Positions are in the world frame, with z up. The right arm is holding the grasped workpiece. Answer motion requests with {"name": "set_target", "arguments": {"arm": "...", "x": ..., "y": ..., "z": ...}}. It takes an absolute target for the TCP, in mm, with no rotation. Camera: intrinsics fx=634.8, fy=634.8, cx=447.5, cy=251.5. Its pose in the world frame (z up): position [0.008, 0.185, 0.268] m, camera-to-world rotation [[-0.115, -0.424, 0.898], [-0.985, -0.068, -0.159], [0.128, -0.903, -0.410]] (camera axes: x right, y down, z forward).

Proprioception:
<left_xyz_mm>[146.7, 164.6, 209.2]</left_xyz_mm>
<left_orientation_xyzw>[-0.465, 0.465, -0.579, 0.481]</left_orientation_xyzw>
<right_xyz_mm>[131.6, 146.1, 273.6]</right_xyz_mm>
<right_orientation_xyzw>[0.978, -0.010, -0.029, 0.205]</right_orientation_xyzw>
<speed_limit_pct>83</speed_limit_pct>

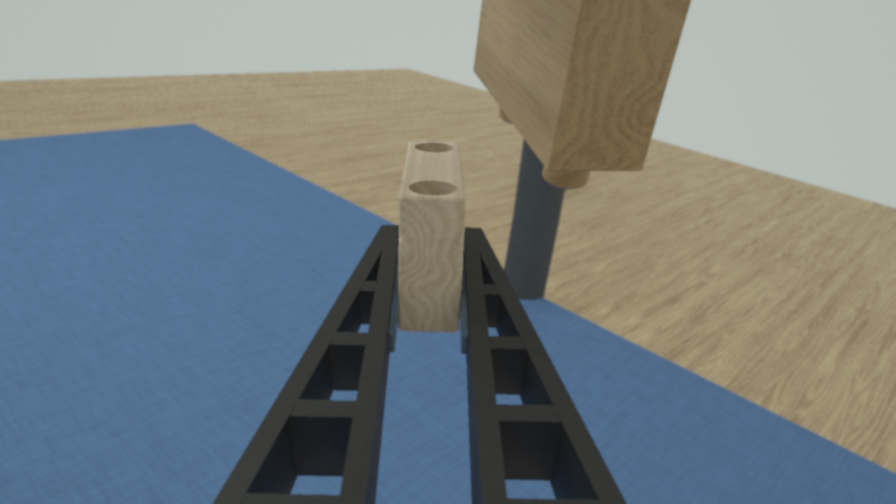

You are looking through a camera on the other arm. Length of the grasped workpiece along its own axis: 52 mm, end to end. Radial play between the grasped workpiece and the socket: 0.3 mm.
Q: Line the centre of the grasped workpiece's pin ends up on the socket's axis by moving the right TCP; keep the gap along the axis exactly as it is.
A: {"name": "set_target", "arguments": {"arm": "right", "x": 134.3, "y": 168.2, "z": 271.6}}
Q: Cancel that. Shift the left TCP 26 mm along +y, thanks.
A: {"name": "set_target", "arguments": {"arm": "left", "x": 146.7, "y": 190.6, "z": 209.2}}
